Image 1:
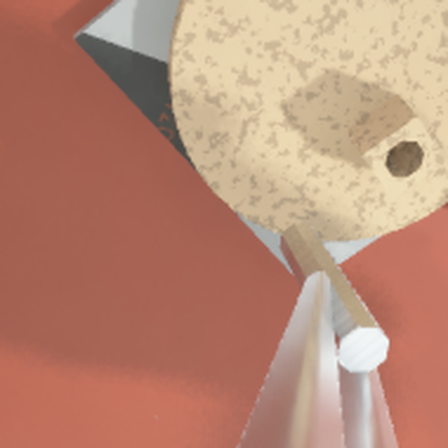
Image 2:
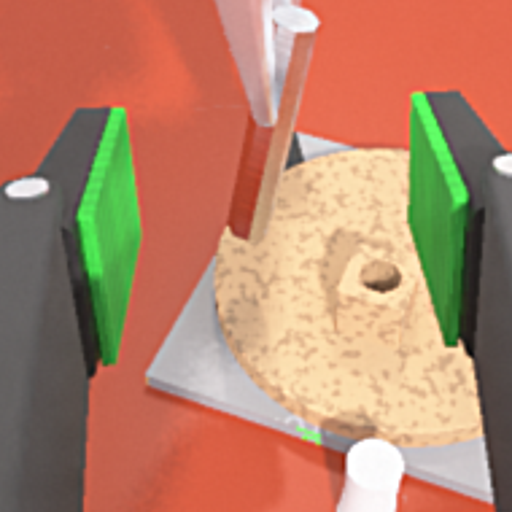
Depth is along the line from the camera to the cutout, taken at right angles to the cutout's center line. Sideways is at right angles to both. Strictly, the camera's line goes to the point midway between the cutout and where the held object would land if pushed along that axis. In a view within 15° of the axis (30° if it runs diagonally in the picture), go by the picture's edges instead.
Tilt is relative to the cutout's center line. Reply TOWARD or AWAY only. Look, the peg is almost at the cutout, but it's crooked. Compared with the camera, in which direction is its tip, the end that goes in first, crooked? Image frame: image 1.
AWAY
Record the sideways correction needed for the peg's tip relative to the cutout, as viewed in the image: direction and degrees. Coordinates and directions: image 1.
Right, 6°
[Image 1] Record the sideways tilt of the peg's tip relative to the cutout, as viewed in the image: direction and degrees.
Left, 6°
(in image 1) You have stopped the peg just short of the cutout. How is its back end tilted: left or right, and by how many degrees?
Right, 6°
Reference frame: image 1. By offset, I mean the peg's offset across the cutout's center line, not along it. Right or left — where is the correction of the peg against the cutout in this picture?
Right
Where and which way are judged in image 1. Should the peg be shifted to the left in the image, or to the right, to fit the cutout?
It should be shifted to the right.
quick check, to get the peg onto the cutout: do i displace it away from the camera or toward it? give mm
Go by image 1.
toward the camera, 5.8 mm
